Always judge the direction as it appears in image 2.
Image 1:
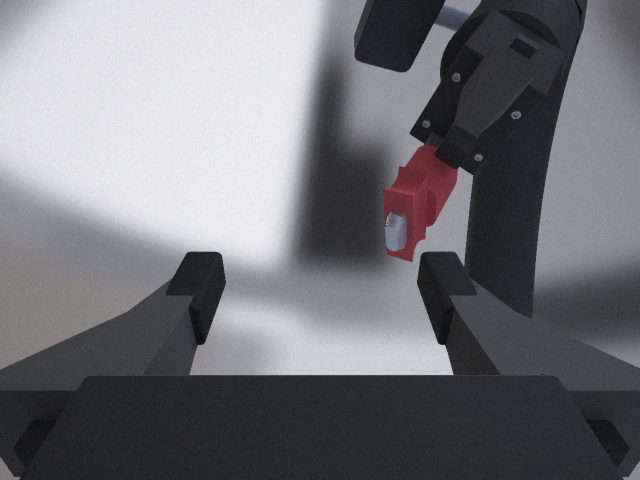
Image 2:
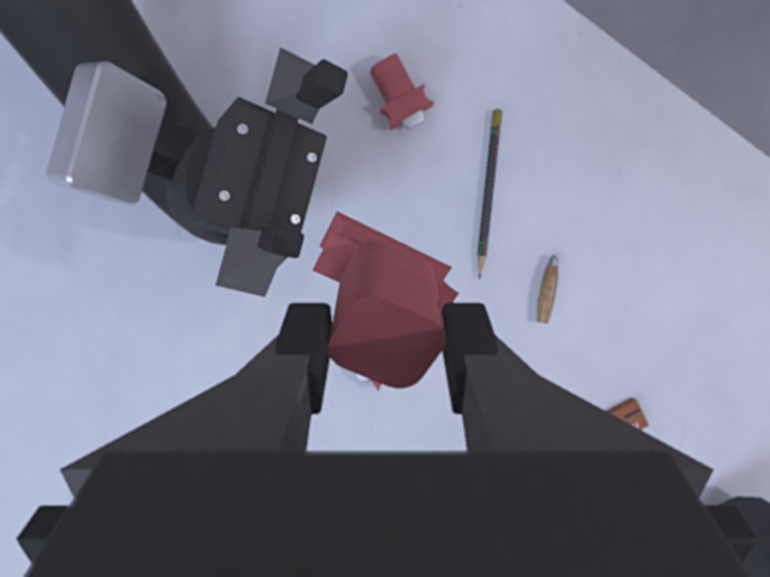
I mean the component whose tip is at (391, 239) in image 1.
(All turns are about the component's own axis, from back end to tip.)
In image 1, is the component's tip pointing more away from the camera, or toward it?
toward
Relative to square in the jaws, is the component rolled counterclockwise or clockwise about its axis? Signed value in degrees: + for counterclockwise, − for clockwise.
-28
